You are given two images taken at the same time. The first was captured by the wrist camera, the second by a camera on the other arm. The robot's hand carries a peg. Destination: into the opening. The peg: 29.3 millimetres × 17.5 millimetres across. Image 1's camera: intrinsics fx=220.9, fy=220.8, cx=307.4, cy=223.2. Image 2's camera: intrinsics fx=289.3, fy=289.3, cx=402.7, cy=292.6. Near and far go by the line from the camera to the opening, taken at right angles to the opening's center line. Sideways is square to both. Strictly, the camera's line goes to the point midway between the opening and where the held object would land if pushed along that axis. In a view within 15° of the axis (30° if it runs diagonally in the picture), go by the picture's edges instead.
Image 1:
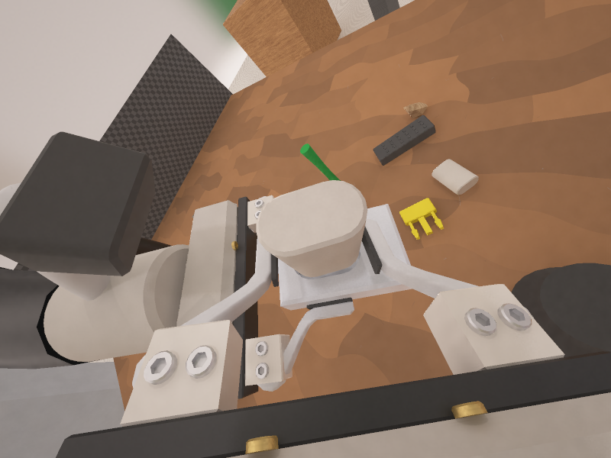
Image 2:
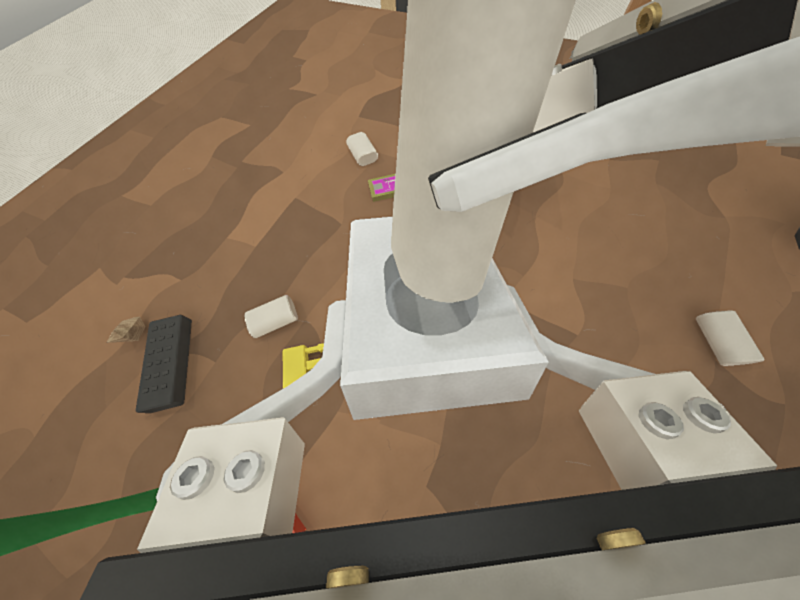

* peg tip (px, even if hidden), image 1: (325, 253)
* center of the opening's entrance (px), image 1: (324, 254)
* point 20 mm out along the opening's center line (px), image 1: (314, 237)
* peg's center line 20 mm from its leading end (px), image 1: (320, 241)
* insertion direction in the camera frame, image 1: [0.26, 0.46, 0.85]
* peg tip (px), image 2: (432, 263)
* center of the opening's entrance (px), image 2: (427, 281)
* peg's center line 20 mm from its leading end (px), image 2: (449, 173)
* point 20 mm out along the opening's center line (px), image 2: (428, 202)
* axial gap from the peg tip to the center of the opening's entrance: 0.0045 m
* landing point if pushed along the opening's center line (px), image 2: (432, 278)
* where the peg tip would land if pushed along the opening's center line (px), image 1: (327, 256)

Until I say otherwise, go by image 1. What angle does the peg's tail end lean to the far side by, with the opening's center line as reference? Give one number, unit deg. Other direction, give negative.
-9

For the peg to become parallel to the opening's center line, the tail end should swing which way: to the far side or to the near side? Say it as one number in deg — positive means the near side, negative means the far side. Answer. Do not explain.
-9

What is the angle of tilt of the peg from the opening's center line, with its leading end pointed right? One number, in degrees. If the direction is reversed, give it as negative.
-1

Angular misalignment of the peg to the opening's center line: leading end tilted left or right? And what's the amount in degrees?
1° left

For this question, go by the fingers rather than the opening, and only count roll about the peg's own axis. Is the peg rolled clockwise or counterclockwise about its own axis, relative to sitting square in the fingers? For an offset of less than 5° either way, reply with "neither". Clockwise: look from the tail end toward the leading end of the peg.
counterclockwise

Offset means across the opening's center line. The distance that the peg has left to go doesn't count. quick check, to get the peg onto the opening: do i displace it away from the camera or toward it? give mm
away from the camera, 1.5 mm

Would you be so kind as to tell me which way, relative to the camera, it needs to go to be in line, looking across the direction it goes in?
Away from the camera

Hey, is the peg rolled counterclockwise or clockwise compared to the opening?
counterclockwise

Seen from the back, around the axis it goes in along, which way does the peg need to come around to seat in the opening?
Clockwise
